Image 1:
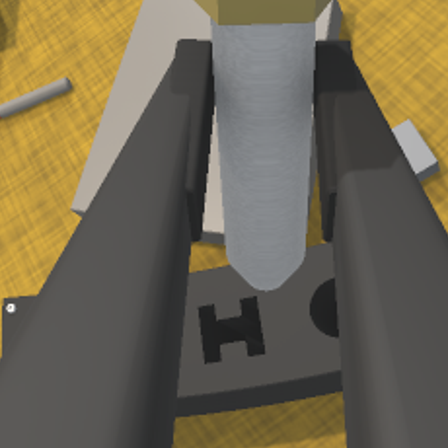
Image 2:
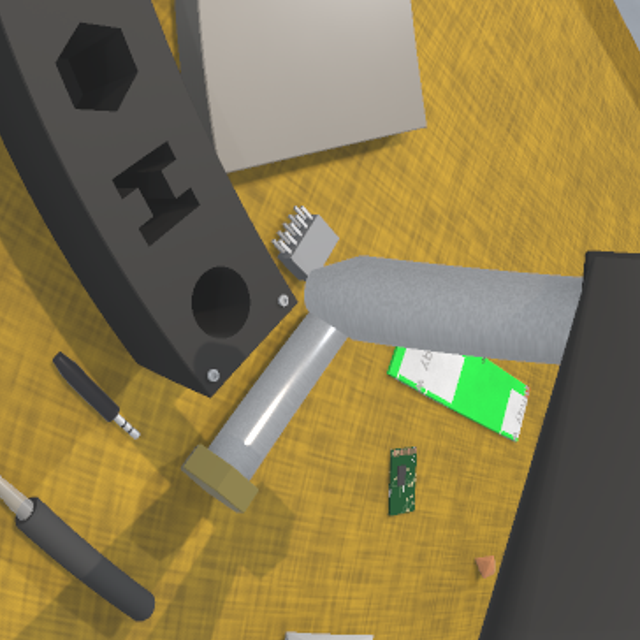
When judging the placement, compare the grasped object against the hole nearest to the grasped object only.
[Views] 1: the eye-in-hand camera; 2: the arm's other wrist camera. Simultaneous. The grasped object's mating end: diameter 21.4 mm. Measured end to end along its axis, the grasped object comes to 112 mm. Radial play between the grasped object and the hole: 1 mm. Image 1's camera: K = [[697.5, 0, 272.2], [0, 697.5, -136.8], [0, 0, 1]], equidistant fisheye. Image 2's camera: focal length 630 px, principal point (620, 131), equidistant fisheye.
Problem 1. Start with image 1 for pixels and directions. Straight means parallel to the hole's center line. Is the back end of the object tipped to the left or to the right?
right

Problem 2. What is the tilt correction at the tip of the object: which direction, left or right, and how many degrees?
Right, 16°

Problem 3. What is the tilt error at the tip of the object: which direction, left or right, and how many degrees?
Left, 16°

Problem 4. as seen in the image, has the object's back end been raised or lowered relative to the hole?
it's been raised.

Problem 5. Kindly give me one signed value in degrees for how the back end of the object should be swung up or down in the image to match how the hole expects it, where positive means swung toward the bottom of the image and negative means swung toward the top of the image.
+19°

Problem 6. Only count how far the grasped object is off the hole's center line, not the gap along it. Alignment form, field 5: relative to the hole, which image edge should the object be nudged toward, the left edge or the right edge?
Right edge
